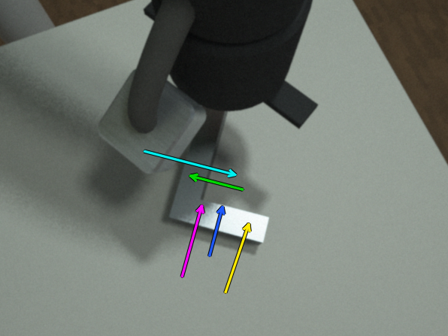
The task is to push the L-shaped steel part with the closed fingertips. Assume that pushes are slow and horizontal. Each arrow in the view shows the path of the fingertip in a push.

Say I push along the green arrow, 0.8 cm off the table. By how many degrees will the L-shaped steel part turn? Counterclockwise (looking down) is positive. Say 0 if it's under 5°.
0

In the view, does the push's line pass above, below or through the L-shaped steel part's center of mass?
Through it

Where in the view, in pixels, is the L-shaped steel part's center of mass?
(210, 178)

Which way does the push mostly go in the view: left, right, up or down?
left

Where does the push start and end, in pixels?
From (242, 189) to (190, 175)
